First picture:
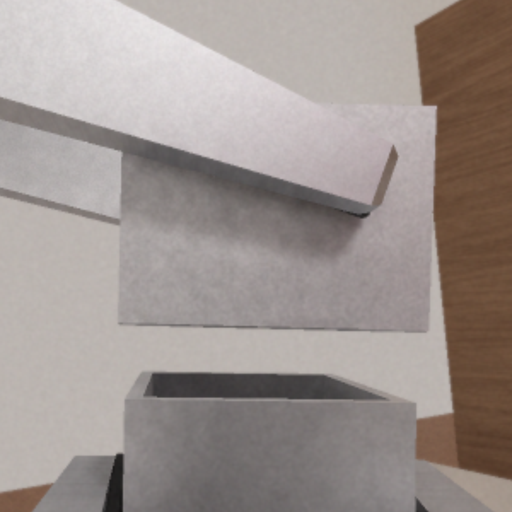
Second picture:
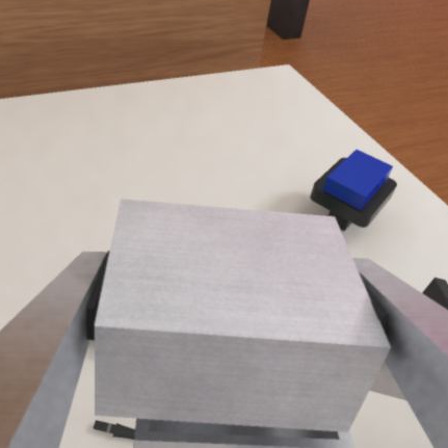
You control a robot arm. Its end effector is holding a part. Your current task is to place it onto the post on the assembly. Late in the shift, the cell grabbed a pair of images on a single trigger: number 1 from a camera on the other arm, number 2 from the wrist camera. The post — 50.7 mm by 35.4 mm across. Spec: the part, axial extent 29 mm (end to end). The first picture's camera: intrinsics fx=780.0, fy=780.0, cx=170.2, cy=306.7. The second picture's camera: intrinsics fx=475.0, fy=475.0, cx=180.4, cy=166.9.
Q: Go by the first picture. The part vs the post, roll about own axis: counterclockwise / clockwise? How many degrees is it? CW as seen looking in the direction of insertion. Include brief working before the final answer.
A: Across its leading end, its midline runs from (130, 317) to (373, 323)
Matched to the post, that would run from (130, 317) to (373, 323)
So it's rolled about 0°
So: 0°
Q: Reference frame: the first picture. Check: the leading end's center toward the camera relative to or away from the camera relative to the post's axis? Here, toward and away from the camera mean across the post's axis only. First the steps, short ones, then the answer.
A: The first picture: leading end at (251, 320), post at (249, 383)
The second picture: leading end at (217, 346), post at (238, 374)
Let g be the gap along the axis, d the offset away from the first picture's camera, and s the offset to the right in the first picture
s ≈ 0.2 mm
In the first picture it looks 10.3 mm out along the axis: 1.0 g + 0.08 d = 10.3
In the second picture it looks -6.3 mm across the axis (right is positive): -0.99 d - 0.16 s = -6.3
Solving: g = 9.8 mm, d = 6.3 mm
So: away
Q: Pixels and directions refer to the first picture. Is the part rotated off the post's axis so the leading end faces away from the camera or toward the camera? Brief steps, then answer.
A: If it were straight, the part would be seen about 90° from end-on
It's seen about 88° from end-on
Its rear end leans 90 - 88 = 2° toward the camera, so its leading end points away from the camera
So: away
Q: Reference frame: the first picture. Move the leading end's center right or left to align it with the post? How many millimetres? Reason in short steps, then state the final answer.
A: Leading end at (251, 320), post at (249, 383)
Gap along the axis ≈ 9.8 mm
Pushed straight on, it lands at (251, 380)
Its miss has a component of 1.2 px right
Scale that way ≈ 6.37 px/mm
Offset = 1.2 / 6.37 = 0.2 mm
So: left, 0.2 mm
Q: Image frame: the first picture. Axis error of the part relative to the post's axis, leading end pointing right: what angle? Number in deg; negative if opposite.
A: -1
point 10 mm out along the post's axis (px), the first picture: (250, 318)
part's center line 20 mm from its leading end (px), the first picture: (255, 196)
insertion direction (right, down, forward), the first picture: [-0.01, 1.00, -0.02]
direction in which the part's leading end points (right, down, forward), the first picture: [-0.03, 1.00, 0.03]
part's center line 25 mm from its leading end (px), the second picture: (232, 274)
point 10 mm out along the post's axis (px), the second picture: (243, 350)
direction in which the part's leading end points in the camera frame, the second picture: [-0.09, 0.85, 0.52]
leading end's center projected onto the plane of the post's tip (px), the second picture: (214, 370)
